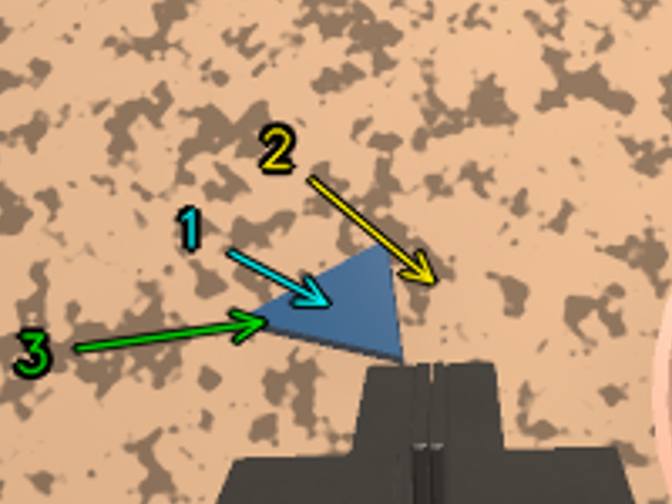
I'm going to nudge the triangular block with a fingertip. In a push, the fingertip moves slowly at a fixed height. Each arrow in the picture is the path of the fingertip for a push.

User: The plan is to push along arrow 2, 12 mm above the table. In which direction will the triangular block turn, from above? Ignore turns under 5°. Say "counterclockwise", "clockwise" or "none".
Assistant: clockwise
